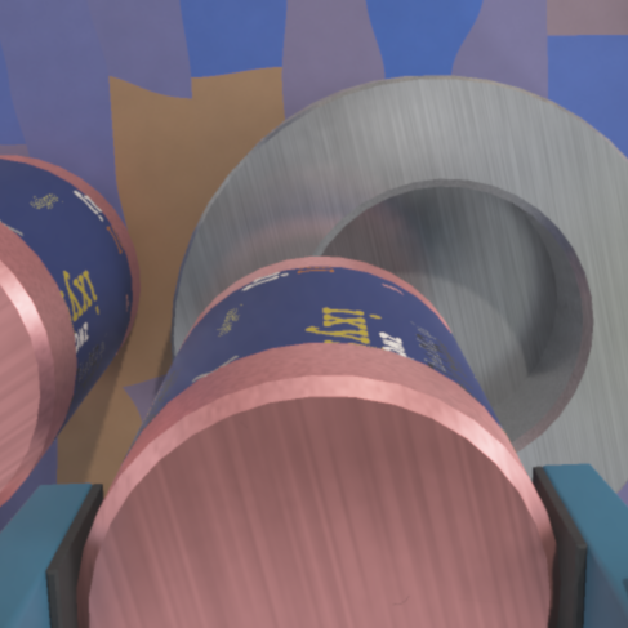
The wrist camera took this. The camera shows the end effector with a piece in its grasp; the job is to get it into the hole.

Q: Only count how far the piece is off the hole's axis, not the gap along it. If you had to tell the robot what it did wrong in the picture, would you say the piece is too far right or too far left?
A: I'd say it's too far left.

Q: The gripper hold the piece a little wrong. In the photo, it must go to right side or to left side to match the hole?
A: Right side

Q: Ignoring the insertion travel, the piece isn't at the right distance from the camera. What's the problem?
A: It's too far from the camera.

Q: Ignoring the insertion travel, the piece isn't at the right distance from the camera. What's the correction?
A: Bring it closer to the camera.
